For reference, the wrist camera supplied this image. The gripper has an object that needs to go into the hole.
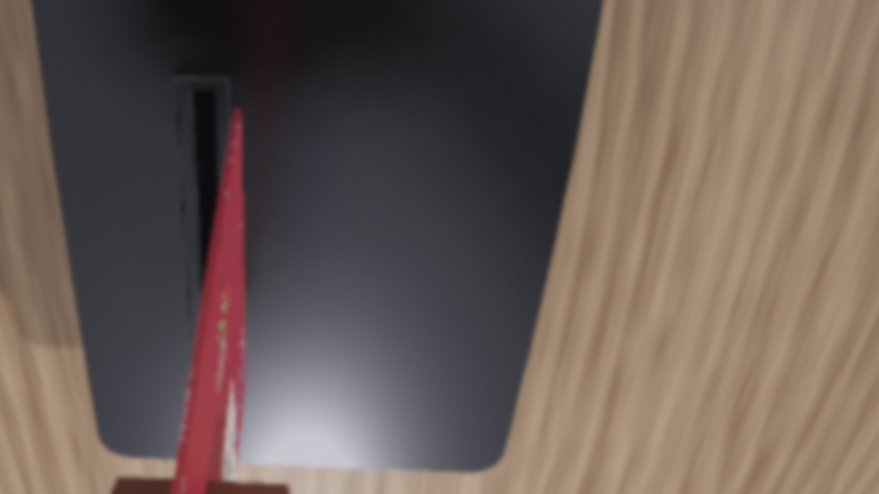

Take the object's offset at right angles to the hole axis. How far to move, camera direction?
2.9 mm away from the camera.
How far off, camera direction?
2.9 mm too close to the camera.
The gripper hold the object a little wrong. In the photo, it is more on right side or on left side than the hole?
Right side
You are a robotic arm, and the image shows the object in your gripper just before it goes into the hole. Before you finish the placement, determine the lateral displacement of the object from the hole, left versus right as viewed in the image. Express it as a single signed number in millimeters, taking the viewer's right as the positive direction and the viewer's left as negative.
+5.4 mm
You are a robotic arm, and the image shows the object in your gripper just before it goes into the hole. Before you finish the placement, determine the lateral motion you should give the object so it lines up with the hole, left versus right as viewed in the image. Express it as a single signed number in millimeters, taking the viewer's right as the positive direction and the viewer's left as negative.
-5.4 mm
